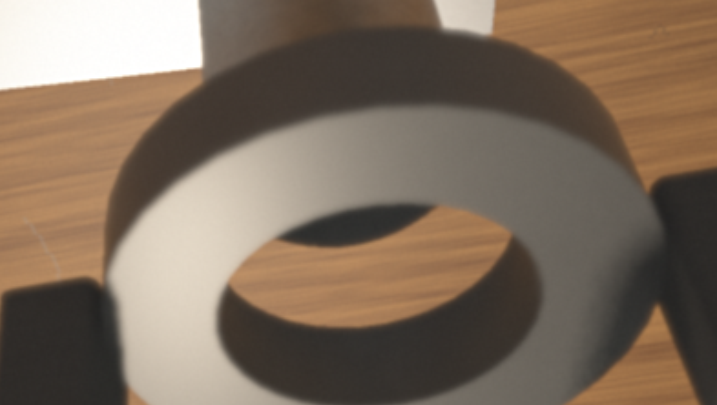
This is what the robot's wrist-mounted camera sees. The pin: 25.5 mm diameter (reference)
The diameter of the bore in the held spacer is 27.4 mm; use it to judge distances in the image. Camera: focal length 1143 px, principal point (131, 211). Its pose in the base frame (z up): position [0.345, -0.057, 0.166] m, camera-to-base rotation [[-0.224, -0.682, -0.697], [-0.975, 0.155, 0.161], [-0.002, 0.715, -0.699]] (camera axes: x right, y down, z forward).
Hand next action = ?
It's lined up and straight, so guide it straight on.
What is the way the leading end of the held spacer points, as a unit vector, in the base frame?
[0.00, 0.00, -1.00]
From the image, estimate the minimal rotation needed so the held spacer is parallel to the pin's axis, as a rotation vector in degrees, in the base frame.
[0, 0, 0]
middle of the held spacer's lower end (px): (361, 232)
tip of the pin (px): (342, 172)
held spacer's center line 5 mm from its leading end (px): (368, 273)
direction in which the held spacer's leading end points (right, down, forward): [0.01, -0.72, 0.70]
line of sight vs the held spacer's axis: 47.7°
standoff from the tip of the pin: 7.6 mm
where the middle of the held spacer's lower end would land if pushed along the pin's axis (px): (350, 173)
